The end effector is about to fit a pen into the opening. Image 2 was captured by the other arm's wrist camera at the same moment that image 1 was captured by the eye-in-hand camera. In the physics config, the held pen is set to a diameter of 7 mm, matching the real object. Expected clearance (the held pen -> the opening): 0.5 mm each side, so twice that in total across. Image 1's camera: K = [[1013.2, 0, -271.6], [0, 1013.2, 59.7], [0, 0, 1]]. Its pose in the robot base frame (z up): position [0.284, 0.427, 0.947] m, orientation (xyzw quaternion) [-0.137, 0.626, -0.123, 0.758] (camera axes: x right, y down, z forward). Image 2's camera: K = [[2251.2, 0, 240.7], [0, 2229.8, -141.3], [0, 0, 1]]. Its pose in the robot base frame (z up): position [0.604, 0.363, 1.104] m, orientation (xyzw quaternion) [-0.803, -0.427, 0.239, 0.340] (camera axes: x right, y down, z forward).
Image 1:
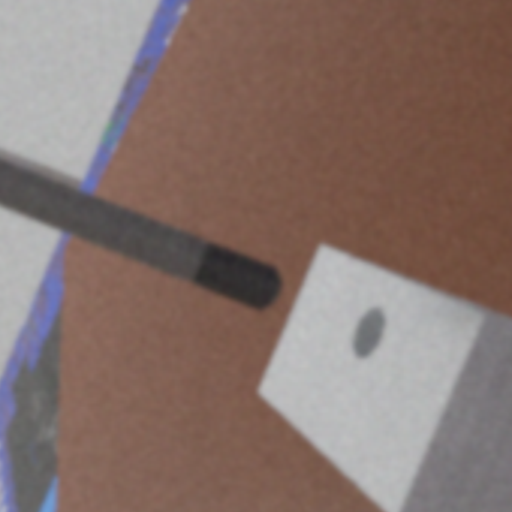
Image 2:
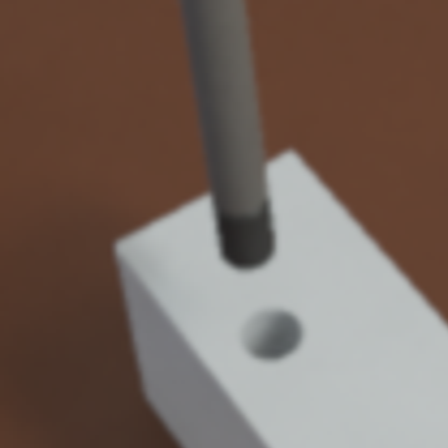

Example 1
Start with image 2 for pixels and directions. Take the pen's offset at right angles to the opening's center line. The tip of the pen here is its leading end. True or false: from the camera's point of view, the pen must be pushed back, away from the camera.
False
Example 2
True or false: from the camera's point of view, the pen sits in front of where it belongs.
False
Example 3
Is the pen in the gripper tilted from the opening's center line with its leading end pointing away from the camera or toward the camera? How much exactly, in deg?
0.0 degrees
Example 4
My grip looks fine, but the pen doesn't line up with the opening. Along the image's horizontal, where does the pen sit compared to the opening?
To the left of it.
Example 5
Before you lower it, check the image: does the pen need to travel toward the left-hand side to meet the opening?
No
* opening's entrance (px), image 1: (368, 332)
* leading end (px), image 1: (273, 291)
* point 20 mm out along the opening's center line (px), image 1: (230, 277)
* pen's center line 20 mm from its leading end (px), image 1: (138, 237)
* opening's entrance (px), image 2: (271, 334)
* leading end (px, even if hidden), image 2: (248, 253)
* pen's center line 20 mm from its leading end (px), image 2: (232, 144)
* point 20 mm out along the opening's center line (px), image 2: (257, 233)
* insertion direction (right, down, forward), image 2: [0.09, 0.75, 0.65]
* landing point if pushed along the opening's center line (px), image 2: (259, 326)
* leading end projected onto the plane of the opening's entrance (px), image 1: (376, 332)
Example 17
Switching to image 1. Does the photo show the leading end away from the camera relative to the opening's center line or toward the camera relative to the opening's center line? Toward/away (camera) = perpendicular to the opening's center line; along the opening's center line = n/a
toward
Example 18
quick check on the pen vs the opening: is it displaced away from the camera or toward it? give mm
toward the camera, 2.0 mm
